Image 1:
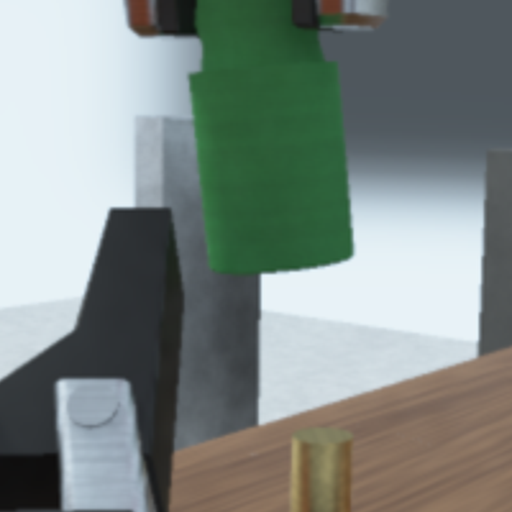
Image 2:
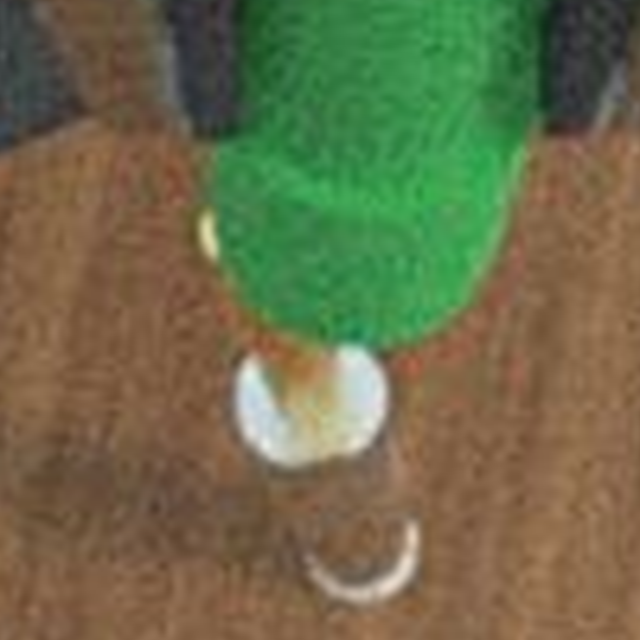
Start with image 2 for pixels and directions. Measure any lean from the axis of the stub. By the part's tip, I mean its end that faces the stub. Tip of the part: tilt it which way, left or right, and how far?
6.5° to the right

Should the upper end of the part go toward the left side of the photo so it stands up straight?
Yes

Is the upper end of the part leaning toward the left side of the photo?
No

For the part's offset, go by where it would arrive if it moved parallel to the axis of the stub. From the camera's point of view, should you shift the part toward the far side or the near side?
The far side

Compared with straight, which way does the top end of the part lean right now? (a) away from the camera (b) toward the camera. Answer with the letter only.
a

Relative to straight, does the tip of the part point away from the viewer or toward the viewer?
toward

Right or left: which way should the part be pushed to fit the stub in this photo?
It should be pushed to the left.

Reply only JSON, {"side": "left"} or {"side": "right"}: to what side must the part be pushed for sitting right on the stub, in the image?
{"side": "left"}

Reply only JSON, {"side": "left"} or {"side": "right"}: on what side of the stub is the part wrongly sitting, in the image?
{"side": "right"}
